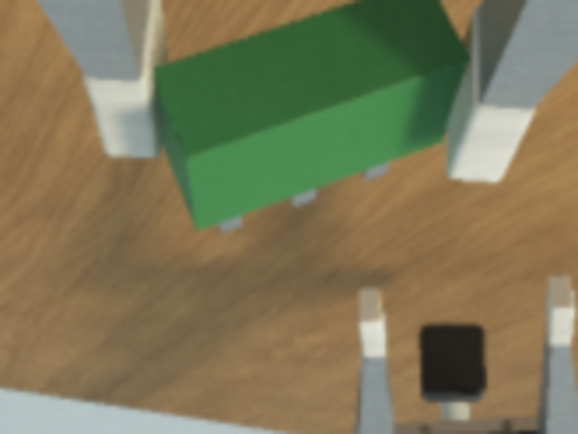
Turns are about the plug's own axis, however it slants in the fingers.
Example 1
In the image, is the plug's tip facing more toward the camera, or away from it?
Away
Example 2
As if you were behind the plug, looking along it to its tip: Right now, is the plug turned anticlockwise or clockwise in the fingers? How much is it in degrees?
Anticlockwise, 25.4 degrees
